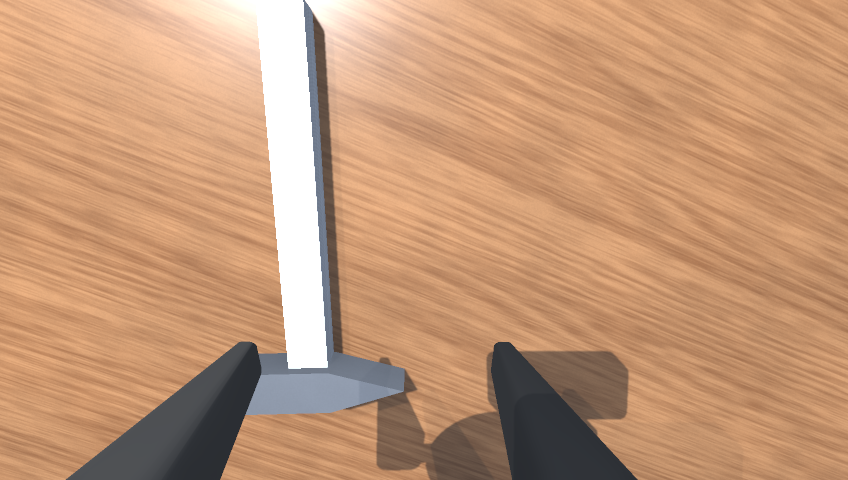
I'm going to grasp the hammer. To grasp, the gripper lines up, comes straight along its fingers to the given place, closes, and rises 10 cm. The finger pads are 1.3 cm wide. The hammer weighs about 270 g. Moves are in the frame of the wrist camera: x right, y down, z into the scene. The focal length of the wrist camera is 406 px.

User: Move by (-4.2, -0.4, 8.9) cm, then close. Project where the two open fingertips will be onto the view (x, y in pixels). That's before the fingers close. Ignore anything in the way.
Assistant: (247, 298) and (380, 298)

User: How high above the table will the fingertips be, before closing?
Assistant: 0.4 cm

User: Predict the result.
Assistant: It's held firmly, and lifts cleanly.

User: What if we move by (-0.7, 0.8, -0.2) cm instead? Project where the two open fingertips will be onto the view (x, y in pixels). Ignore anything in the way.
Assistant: (230, 388) and (468, 387)

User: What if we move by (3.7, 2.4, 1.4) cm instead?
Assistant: (391, 417) and (598, 416)

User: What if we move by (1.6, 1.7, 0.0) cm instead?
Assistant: (315, 418) and (549, 417)

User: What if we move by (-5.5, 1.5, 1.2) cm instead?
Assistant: (98, 394) and (313, 393)

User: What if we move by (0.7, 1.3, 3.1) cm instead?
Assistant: (314, 367) and (497, 367)

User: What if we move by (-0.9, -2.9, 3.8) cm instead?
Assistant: (276, 251) and (452, 252)

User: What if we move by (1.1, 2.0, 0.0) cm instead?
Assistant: (298, 427) and (531, 426)

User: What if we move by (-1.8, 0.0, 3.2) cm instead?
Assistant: (245, 332) and (428, 332)
